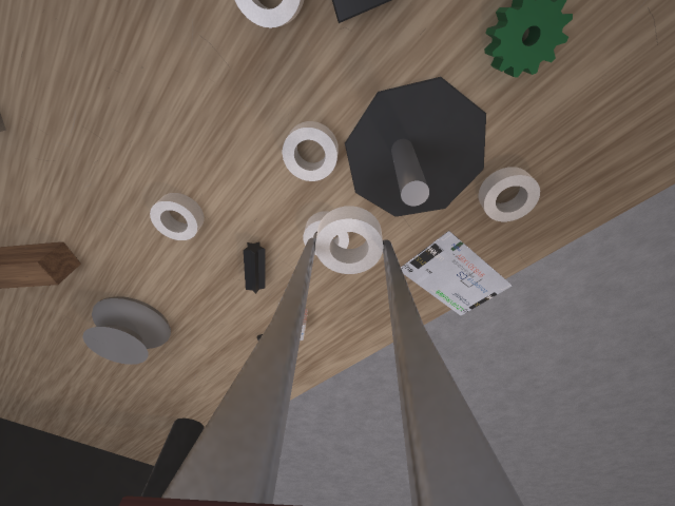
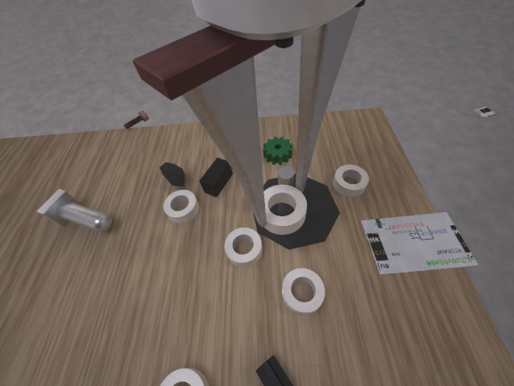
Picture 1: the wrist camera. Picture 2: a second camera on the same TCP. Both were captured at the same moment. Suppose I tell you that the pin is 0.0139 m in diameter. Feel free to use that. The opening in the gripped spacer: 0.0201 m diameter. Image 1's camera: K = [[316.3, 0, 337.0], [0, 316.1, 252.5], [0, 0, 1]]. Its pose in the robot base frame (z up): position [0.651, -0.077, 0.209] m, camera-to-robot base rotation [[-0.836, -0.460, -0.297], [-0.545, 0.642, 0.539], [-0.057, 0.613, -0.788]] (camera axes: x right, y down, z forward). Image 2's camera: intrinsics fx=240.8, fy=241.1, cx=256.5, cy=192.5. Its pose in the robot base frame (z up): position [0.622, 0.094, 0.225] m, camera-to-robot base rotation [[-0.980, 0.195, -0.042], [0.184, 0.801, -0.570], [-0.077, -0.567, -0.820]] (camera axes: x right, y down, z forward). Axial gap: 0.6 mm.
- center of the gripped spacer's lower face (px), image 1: (349, 234)
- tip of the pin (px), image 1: (415, 193)
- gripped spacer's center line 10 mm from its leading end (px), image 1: (349, 244)
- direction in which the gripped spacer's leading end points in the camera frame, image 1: [0.04, -0.59, 0.80]
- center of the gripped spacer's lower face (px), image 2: (282, 213)
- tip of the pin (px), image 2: (286, 172)
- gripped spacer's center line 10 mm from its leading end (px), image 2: (281, 206)
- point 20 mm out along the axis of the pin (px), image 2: (286, 156)
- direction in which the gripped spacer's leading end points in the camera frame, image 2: [0.09, 0.59, 0.80]
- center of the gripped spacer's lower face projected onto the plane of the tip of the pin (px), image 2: (282, 214)
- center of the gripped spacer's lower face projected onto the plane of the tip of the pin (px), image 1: (349, 233)

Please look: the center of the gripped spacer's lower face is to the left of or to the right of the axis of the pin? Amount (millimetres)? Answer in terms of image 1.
left, 35.8 mm

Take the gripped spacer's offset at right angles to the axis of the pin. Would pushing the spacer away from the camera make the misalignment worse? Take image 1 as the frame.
Yes

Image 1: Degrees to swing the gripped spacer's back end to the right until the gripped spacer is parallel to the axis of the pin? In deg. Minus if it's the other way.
-1

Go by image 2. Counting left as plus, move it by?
-2.3 mm
